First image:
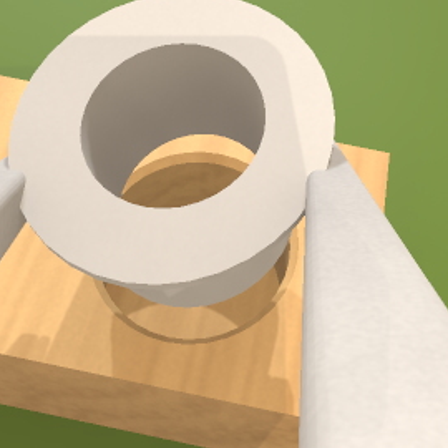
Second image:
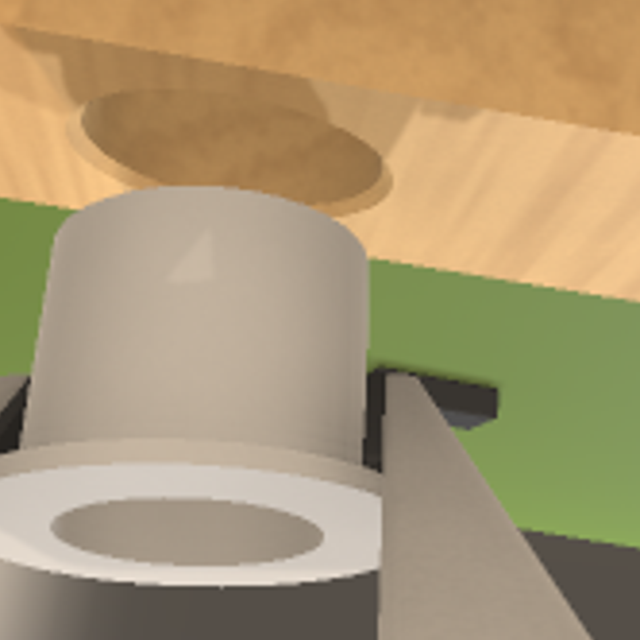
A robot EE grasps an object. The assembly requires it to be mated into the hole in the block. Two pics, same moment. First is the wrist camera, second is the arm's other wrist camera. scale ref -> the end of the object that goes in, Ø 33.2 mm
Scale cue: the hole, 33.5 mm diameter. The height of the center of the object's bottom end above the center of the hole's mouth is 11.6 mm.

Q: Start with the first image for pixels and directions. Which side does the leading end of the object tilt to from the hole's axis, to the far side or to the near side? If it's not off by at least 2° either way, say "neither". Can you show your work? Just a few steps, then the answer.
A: If it were straight, the object would be seen about 31° from end-on
It's seen about 24° from end-on
Its rear end leans 31 - 24 = 7° to the near side, so its leading end points to the far side
Answer: far side
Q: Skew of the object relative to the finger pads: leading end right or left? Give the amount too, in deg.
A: 0°
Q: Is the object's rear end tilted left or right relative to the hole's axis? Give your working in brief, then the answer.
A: Leading end at (196, 203)
20 mm back along its center line: (181, 147)
If it were straight, that would be at (199, 131)
The difference has a component of 17.6 px left
At about 6.84 px/mm, that's 17.6 / 6.84 = 2.6 mm
Its rear end leans asin(2.6 / 20) = 7° that way, so its leading end points right
Answer: left
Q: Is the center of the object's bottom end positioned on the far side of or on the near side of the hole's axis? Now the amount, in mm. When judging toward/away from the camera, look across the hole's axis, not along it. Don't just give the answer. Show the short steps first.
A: The first image: leading end at (196, 203), hole at (195, 239)
The second image: leading end at (213, 262), hole at (231, 162)
Let g be the gap along the axis, d the offset away from the first image's camera, and s the offset to the right in the first image
s ≈ -0.1 mm
In the first image it looks 5.6 mm out along the axis: 0.49 g + 0.87 d = 5.6
In the second image it looks 10.8 mm out along the axis: 0.93 g + 0.34 d + 0.09 s = 10.8
Solving: g = 11.7 mm, d = -0.1 mm
Answer: 0.1 mm to the near side
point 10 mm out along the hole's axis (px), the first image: (197, 208)
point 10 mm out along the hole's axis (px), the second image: (214, 248)
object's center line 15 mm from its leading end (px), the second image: (201, 398)
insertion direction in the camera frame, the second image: [0.12, -0.91, 0.40]
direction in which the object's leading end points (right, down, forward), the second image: [0.00, -0.85, 0.53]
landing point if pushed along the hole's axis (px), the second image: (232, 162)
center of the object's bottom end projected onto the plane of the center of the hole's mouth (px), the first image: (195, 239)
